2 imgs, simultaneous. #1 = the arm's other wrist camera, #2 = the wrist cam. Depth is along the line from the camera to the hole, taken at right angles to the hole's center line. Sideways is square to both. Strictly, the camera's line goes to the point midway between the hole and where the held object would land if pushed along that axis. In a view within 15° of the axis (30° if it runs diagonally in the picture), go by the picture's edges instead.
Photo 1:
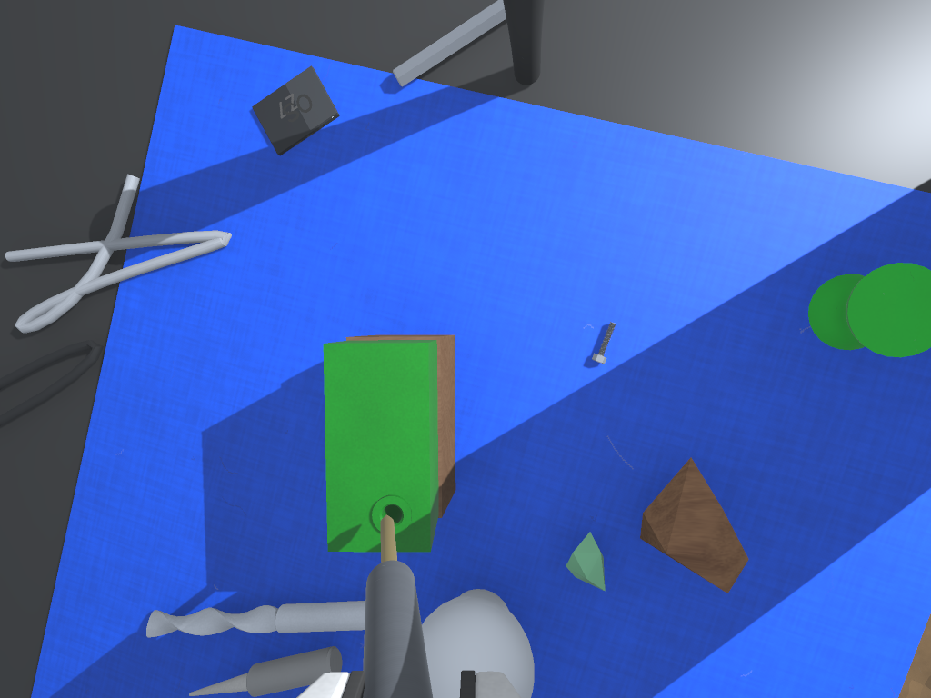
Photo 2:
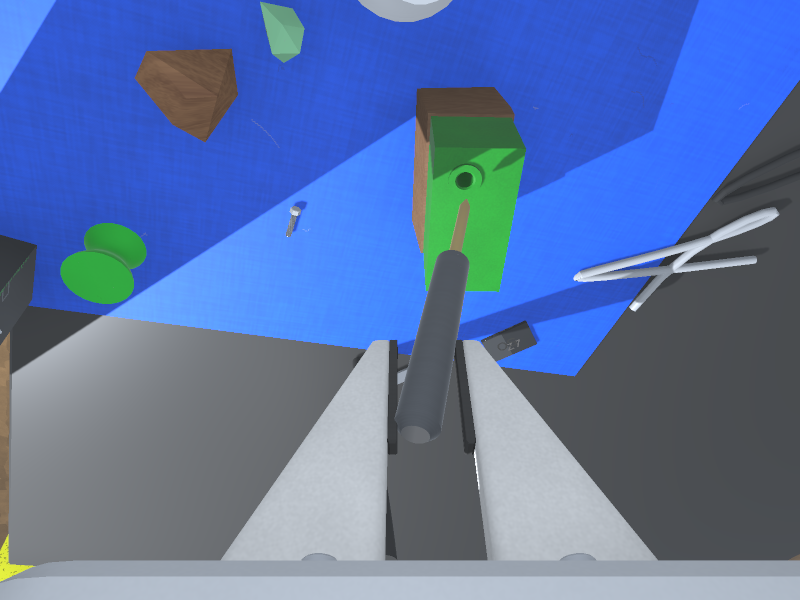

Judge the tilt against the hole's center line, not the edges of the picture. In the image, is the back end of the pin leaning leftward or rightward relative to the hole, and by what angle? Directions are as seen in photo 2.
Leftward, 12°
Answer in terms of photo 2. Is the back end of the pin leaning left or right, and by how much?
Left, 12°
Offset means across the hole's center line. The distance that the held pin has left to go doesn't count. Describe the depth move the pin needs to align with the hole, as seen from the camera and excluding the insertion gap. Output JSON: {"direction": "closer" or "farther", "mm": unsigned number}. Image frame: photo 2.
{"direction": "closer", "mm": 3.0}
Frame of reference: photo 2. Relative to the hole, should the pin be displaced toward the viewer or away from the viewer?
Toward the viewer
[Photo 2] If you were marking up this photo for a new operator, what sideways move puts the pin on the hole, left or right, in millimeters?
Right, 1.0 mm
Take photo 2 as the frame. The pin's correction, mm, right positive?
1.0 mm
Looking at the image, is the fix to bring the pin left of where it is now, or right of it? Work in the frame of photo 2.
The fix is to bring it right.
